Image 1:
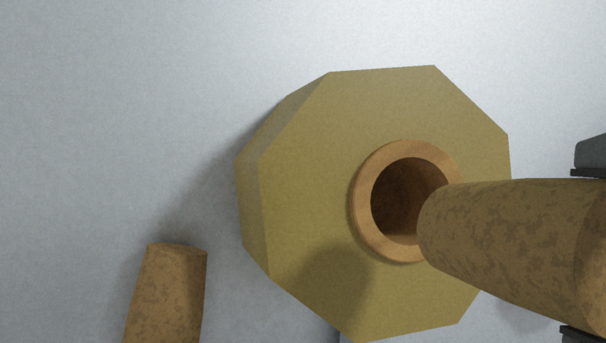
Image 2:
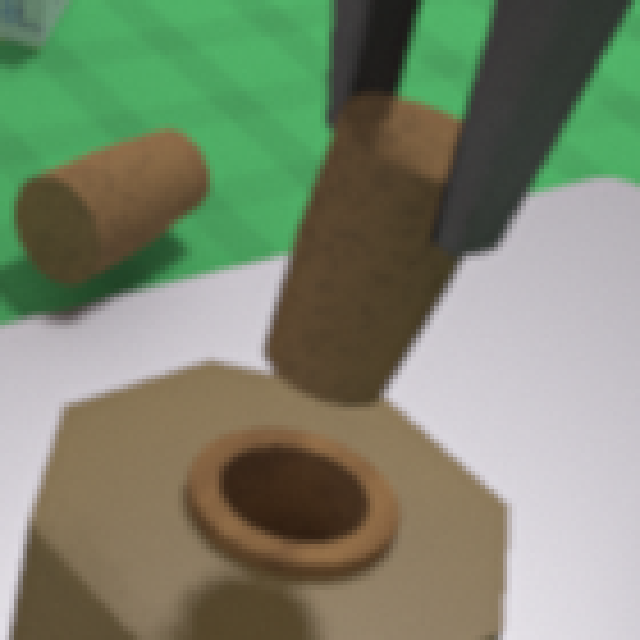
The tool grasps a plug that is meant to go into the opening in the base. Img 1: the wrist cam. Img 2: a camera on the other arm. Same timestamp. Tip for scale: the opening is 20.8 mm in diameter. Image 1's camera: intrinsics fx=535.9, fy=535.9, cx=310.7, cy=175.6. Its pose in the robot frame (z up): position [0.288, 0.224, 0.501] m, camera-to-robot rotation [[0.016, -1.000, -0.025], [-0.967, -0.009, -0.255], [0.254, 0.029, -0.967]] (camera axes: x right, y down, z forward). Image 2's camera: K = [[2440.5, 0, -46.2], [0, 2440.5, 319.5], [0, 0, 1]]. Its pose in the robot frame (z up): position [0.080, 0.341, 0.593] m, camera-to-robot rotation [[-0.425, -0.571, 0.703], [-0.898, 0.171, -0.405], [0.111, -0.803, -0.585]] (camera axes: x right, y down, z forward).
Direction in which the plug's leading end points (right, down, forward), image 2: [-0.28, 0.82, 0.50]
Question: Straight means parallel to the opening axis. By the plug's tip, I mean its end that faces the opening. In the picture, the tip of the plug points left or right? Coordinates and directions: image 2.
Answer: left
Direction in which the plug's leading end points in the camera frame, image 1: [-0.43, -0.03, 0.90]
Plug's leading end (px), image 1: (452, 228)
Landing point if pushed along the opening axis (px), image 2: (287, 512)
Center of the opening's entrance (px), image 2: (294, 493)
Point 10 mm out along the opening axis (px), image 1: (432, 204)
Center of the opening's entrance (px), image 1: (411, 201)
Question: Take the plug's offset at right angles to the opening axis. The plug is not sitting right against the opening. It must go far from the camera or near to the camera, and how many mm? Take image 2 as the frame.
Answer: Far from the camera, by 4.4 mm.
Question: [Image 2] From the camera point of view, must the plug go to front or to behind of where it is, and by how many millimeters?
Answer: To behind, 4.4 mm
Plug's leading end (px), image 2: (323, 368)
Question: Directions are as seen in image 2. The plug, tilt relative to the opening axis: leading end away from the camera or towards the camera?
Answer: Towards
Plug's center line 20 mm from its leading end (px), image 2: (380, 238)
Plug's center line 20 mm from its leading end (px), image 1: (539, 243)
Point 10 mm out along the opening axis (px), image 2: (308, 435)
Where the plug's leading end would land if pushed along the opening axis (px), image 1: (399, 215)
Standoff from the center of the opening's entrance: 24.3 mm
